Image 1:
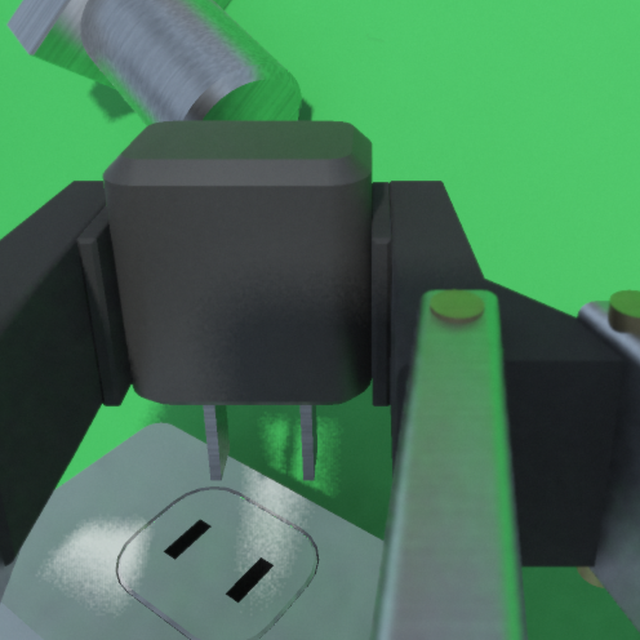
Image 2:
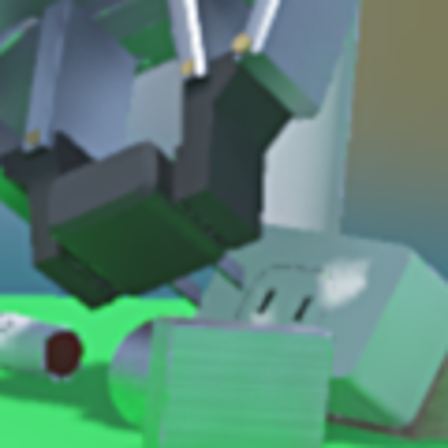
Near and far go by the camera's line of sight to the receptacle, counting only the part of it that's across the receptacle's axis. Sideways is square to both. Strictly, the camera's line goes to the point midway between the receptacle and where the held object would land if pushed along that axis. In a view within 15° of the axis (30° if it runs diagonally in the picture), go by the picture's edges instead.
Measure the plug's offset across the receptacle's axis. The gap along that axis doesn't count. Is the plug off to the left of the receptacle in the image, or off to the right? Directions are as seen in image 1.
It's off to the right.

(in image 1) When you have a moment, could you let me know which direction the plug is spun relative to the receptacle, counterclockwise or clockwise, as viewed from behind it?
Counterclockwise

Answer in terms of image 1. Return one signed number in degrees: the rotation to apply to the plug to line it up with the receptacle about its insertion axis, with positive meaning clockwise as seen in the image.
34

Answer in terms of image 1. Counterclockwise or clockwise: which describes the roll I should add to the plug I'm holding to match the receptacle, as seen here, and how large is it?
Clockwise, 34°.
